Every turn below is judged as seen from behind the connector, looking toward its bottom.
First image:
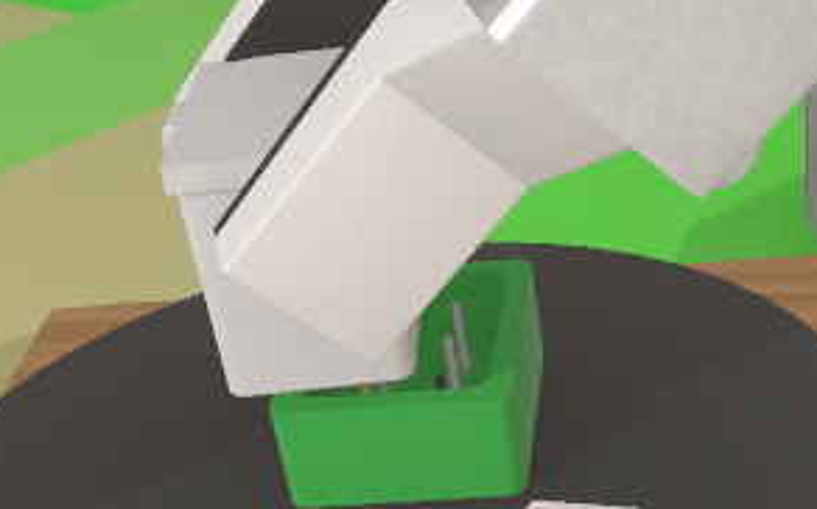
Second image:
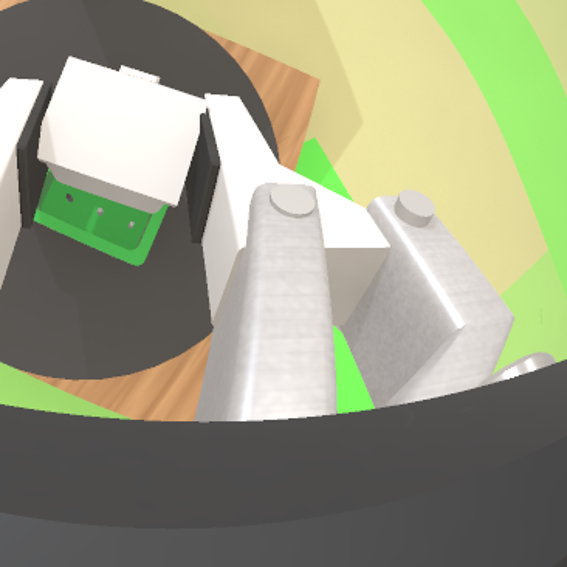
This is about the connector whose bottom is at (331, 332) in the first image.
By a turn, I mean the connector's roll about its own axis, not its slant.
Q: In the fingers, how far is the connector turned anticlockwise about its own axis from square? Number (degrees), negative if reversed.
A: -14
